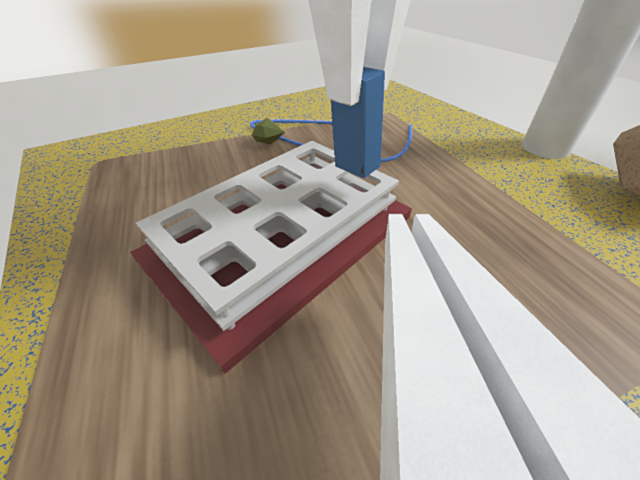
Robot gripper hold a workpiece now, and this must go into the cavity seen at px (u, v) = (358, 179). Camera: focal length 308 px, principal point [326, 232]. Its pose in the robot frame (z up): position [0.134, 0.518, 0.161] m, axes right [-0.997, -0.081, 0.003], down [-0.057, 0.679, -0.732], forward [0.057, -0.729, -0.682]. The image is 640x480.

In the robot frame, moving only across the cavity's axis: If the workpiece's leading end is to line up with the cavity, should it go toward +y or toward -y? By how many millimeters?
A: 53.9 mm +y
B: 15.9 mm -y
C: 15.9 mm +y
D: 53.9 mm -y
B
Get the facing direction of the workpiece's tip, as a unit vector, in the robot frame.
[-0.08, -0.02, -1.00]
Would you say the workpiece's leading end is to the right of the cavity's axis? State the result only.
No
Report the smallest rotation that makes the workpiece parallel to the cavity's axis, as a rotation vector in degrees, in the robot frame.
[1, -5, 0]
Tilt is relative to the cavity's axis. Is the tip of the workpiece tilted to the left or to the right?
The tip is tilted to the right.
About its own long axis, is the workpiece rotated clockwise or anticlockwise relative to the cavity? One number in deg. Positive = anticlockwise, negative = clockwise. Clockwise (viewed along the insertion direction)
0
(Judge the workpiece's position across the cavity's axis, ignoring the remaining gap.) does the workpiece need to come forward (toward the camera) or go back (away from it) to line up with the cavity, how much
back, 15.9 mm
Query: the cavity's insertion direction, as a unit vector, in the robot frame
[0.00, 0.00, -1.00]
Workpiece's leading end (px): [357, 166]
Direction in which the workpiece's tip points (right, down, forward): [0.08, 0.72, 0.69]
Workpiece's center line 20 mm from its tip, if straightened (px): [359, 137]
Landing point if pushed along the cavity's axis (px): [355, 191]
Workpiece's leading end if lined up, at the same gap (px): [360, 154]
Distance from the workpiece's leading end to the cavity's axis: 16.0 mm
